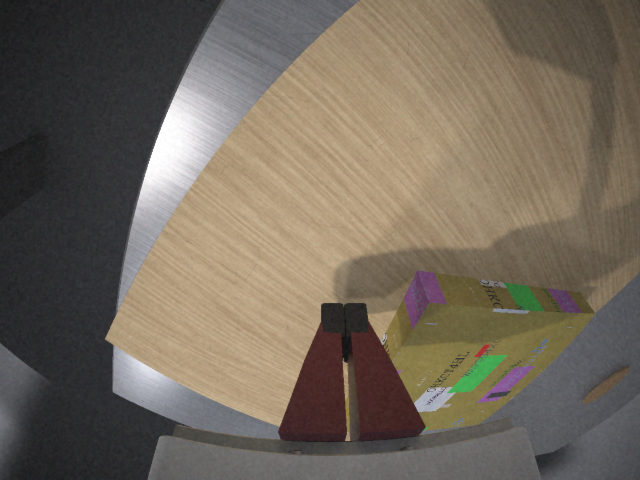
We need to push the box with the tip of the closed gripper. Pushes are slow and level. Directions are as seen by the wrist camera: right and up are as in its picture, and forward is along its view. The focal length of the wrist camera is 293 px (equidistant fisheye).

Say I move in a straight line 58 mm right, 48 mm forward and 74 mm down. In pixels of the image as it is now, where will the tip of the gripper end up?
(416, 394)

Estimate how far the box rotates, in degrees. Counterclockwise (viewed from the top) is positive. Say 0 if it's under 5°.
15

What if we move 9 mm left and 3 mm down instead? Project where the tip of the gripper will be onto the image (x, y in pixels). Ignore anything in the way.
(322, 324)
